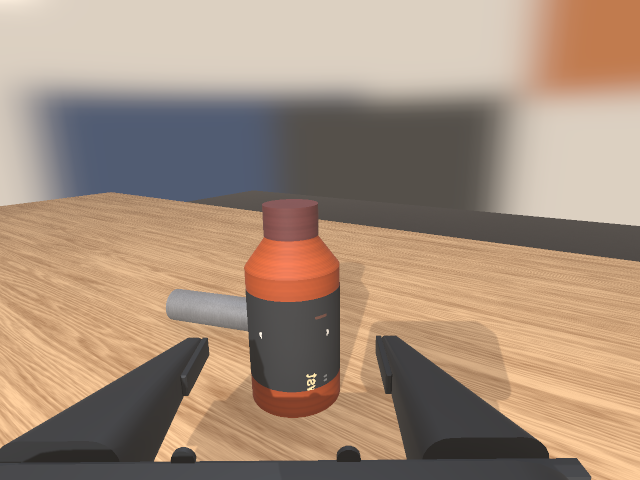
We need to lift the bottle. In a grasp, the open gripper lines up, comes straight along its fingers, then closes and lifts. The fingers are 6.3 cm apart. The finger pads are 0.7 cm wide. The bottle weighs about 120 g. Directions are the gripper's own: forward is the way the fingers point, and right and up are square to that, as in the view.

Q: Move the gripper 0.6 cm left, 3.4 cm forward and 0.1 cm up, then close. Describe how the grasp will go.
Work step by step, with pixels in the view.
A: Open fingertips: [215, 306] and [353, 304]
Their height above the table: 6.3 cm
Way in: clear.
Between the pads: nothing. They close 0.3 cm short of it.
Answer: The fingers miss it, and close on air.

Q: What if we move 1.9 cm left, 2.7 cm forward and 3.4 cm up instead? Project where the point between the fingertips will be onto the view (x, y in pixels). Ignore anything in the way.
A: [247, 240]
